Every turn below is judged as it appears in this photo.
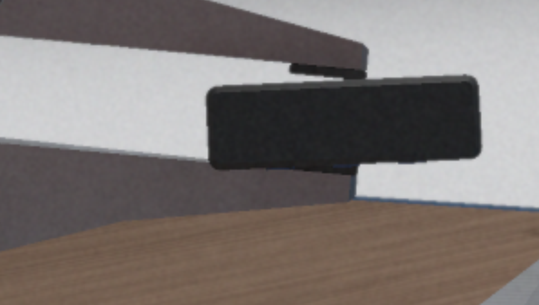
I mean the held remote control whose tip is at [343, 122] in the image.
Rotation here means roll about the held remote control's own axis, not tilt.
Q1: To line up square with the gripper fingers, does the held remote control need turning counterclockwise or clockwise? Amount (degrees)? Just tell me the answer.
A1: Clockwise, 8°
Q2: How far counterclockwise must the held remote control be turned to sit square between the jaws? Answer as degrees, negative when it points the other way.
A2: -8
